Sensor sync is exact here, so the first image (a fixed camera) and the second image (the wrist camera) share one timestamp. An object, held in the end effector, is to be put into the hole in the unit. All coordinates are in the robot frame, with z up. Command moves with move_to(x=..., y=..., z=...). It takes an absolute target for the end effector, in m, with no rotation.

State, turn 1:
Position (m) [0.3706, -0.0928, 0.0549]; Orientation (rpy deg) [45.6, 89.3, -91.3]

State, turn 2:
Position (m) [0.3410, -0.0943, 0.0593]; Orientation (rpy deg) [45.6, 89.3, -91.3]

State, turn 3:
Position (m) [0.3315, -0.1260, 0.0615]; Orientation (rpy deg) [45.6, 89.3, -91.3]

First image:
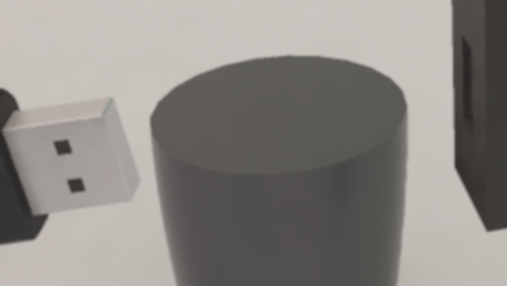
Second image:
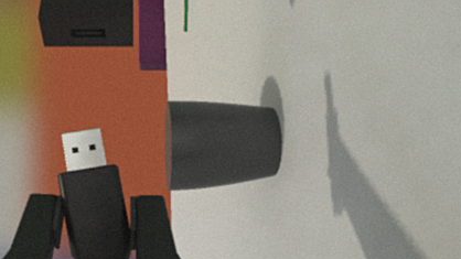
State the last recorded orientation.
[45.6, 89.3, -91.3]
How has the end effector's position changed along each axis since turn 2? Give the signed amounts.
[-0.0095, -0.0317, 0.0022]
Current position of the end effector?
[0.3315, -0.1260, 0.0615]
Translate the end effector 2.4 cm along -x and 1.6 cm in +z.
move_to(x=0.3075, y=-0.1260, z=0.0775)
